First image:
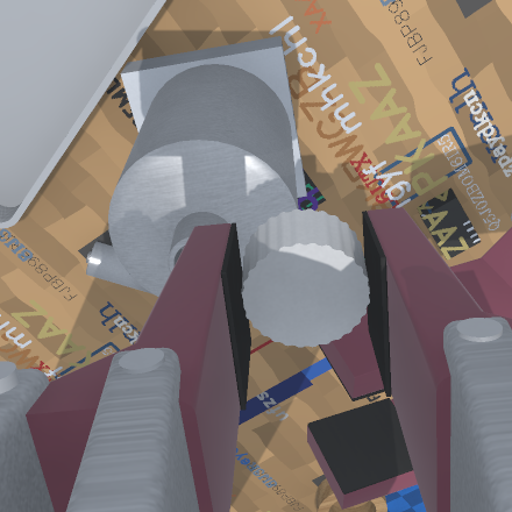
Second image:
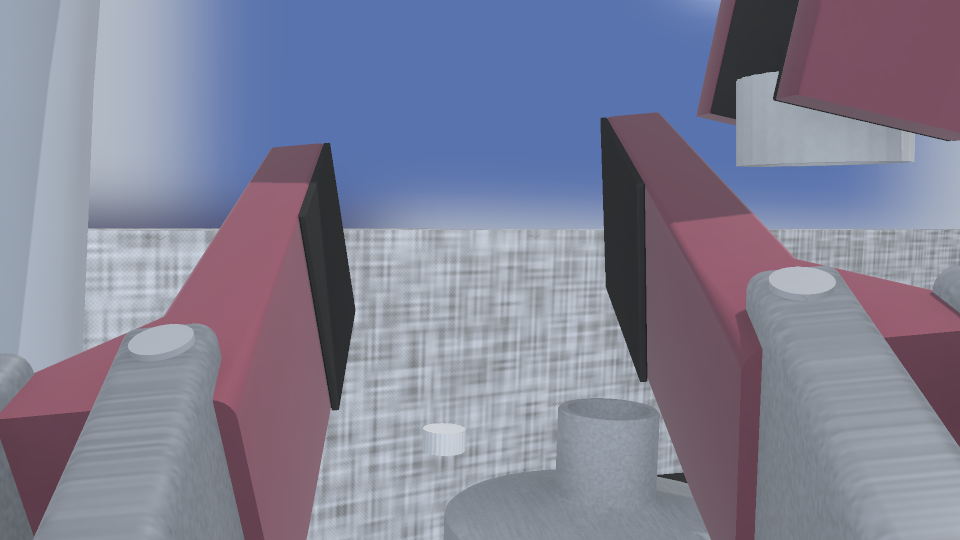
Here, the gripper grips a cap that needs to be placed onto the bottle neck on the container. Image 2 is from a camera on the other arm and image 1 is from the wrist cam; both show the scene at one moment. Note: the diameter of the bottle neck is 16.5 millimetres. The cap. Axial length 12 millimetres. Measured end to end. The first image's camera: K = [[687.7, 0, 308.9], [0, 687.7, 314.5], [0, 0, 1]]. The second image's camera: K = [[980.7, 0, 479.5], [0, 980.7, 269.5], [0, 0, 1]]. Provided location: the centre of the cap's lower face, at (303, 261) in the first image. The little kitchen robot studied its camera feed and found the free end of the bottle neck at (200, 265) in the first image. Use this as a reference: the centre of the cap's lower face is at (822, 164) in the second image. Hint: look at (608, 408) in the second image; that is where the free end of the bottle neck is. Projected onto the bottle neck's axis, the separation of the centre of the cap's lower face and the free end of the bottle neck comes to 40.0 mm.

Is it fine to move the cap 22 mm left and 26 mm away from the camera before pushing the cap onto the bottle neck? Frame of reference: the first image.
Not yet. Swing the cap's tail end 2.9 deg towards the camera, pivoting on its leading end. Then make that move, and guide it straight on.
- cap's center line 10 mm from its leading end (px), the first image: (305, 292)
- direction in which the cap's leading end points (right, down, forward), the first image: [-0.05, -0.61, 0.79]
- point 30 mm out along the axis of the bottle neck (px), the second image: (616, 224)
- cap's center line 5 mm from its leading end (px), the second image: (823, 126)
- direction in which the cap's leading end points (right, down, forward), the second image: [0.02, 1.00, 0.08]
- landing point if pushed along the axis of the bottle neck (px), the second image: (805, 453)
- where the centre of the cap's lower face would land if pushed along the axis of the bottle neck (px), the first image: (295, 176)
